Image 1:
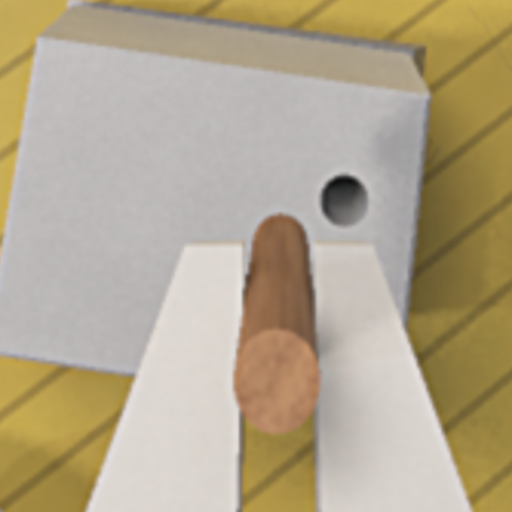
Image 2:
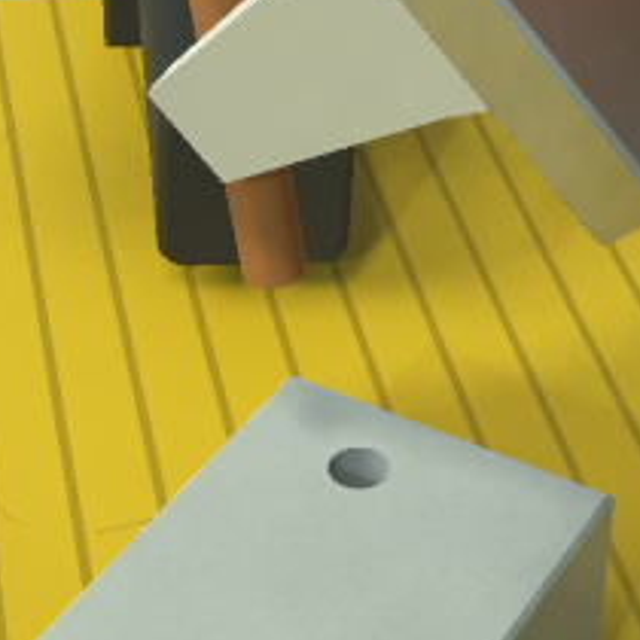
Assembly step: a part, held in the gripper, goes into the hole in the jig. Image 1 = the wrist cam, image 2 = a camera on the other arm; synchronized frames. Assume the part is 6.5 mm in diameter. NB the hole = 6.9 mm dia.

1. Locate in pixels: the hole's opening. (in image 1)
[344, 200]

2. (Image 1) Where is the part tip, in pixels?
[280, 246]

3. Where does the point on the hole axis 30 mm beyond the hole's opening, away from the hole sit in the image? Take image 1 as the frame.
[360, 296]

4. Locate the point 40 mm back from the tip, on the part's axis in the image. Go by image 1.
[277, 361]

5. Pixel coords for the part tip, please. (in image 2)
[275, 270]

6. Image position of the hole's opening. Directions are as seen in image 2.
[359, 468]

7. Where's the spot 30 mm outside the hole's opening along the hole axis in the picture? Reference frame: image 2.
[363, 249]

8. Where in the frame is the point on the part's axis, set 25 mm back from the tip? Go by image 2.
[234, 51]

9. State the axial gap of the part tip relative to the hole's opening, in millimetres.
32 mm

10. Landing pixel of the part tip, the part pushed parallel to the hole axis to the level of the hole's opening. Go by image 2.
[276, 505]

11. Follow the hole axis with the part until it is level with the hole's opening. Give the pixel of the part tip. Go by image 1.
[280, 155]

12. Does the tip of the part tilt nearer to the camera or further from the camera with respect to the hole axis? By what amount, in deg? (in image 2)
nearer, 3°

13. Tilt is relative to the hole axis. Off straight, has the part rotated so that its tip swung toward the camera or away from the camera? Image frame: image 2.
Toward the camera

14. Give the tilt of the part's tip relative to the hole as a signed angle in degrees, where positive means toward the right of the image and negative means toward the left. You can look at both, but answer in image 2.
+9°

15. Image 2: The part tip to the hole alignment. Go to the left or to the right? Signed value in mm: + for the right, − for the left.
9

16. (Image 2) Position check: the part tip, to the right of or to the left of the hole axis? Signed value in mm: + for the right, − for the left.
-9

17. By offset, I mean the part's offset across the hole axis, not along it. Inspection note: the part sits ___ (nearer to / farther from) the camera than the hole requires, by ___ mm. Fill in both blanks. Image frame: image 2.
Nearer to, 6 mm

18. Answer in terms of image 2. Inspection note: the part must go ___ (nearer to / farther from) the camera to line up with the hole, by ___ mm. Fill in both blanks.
Farther from, 6 mm
